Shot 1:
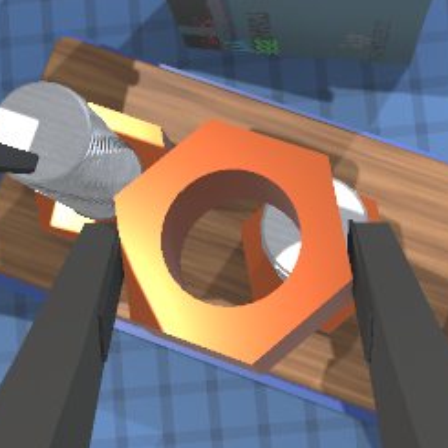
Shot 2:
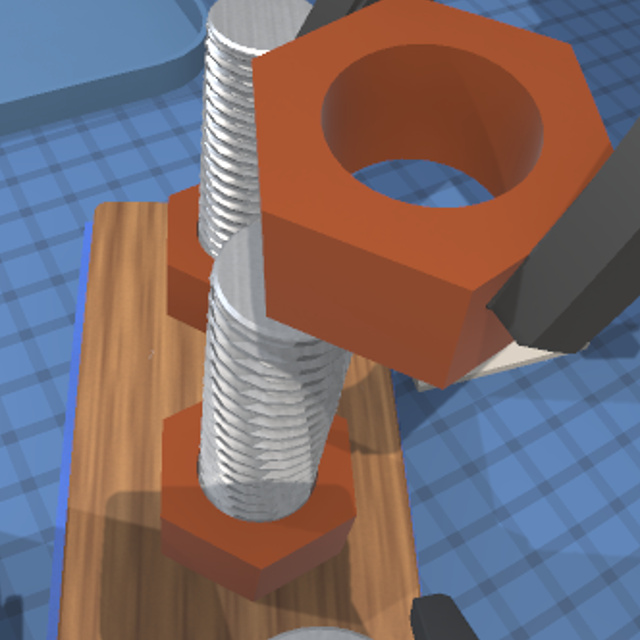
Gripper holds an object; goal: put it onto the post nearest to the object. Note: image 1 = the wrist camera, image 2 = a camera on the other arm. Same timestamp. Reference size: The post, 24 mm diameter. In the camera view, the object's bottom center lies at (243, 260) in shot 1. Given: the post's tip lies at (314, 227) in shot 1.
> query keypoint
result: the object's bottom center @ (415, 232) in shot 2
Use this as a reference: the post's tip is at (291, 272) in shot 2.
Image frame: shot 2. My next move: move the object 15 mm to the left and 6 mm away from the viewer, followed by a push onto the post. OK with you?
Not yet. Swing the object's top 4.7° to the right and 6.0° away from the viewer, pivoting on its bottom. Then make that move, and slide it straight on.
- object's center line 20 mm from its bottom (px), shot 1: (230, 237)
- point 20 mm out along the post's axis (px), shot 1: (314, 215)
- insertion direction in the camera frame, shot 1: [0.08, 0.15, 0.99]
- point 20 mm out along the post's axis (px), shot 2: (306, 176)
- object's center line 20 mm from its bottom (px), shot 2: (433, 121)
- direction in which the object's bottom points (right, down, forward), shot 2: [0.09, 0.65, 0.75]
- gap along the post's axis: 20 mm
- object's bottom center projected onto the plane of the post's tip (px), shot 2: (386, 328)
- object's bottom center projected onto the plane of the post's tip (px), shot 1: (250, 268)

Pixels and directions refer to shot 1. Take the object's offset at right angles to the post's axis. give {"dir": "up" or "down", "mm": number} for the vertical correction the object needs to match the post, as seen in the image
{"dir": "up", "mm": 9}

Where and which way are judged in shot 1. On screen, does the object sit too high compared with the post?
No

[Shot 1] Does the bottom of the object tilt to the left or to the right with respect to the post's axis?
right
